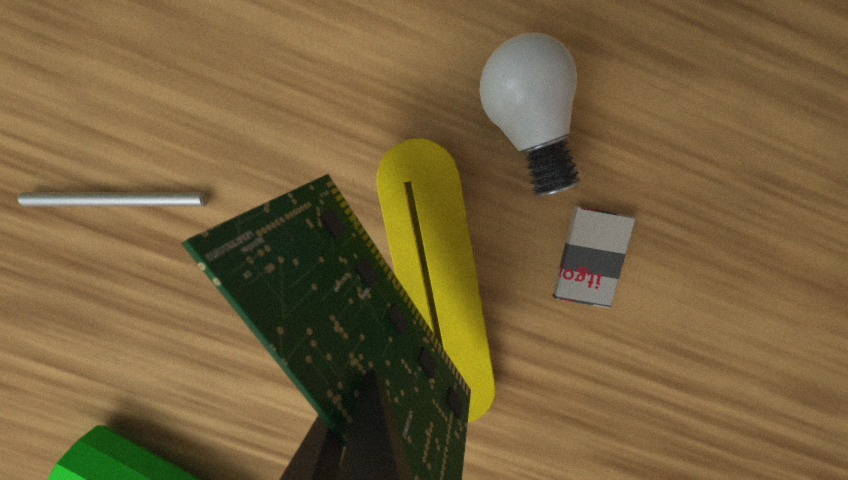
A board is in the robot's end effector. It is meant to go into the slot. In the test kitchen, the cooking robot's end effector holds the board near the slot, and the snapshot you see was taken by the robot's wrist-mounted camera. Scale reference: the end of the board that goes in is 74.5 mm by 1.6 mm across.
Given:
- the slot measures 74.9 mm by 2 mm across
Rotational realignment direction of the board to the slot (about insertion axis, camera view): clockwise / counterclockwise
clockwise
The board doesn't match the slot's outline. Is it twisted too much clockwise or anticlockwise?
anticlockwise
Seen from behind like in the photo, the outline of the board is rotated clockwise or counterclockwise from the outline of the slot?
counterclockwise
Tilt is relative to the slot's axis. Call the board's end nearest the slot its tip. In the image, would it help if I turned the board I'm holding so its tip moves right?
No
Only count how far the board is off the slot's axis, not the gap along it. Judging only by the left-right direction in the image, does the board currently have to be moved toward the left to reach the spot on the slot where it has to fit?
No
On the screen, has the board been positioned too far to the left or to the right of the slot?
It has been positioned too far to the left.
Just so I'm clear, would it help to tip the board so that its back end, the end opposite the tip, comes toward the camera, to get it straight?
Yes
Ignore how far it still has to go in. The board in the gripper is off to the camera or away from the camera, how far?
To the camera, 6 mm.
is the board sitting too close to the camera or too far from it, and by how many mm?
too close to the camera, 6 mm
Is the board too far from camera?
No
